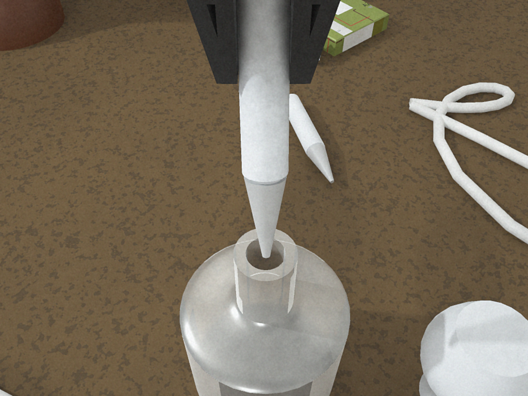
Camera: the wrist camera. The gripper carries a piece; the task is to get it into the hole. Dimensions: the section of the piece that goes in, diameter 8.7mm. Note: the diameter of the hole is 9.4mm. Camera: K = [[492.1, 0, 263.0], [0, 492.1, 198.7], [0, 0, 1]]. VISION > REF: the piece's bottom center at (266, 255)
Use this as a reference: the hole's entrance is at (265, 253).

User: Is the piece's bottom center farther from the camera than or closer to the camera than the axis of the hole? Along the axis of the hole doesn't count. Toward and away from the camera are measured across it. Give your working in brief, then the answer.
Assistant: Bottom at (266, 255), hole at (265, 253)
Gap along the axis ≈ 5.5 mm
Pushed straight in, it lands at (266, 269)
Its miss has a component of 16.1 px closer to the camera
Scale that way ≈ 3.61 px/mm
Offset = 16.1 / 3.61 = 4.5 mm
=> closer
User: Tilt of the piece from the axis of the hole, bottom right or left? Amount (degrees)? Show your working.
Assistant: Bottom at (266, 255)
50 mm back along its center line: (263, 17)
If it were straight, that would be at (269, 58)
The difference has a component of 6.7 px left
At about 6.35 px/mm, that's 6.7 / 6.35 = 1.1 mm
Its rear end leans asin(1.1 / 50) = 1° that way, so its bottom points right
=> 1° right
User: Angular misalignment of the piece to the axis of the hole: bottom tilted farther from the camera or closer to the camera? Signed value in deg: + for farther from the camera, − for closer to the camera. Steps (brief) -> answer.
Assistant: If it were straight, the piece would be seen about 34° from end-on
It's seen about 54° from end-on
Its rear end leans 54 - 34 = 20° farther from the camera, so its bottom points closer to the camera
=> -20
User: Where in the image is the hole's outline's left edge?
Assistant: (245, 252)
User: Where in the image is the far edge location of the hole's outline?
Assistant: (265, 237)
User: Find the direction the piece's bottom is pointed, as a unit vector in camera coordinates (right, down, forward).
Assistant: [0.01, 0.87, 0.49]
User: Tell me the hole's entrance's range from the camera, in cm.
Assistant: 11.6 cm
